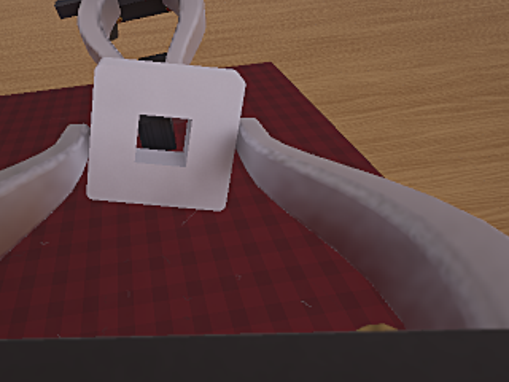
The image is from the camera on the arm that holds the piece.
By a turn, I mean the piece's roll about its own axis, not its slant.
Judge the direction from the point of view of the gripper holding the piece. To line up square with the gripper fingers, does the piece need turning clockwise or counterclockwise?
counterclockwise

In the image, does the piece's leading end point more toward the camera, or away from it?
away

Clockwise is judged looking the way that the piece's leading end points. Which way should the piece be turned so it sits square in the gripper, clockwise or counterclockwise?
counterclockwise
